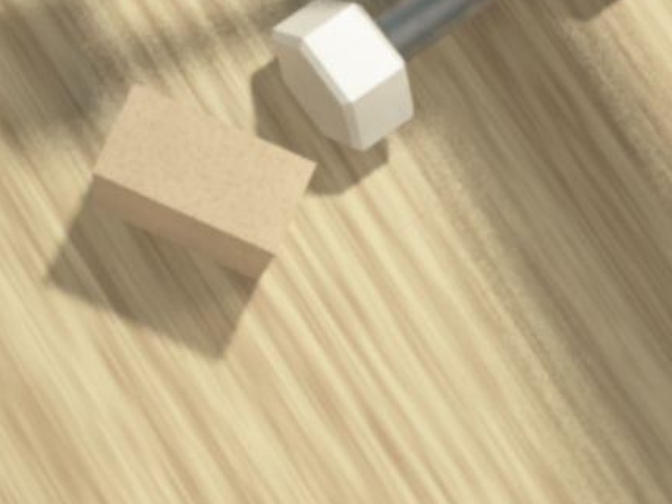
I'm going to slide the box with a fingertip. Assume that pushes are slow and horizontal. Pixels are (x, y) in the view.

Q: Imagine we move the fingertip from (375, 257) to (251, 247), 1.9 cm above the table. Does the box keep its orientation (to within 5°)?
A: No.
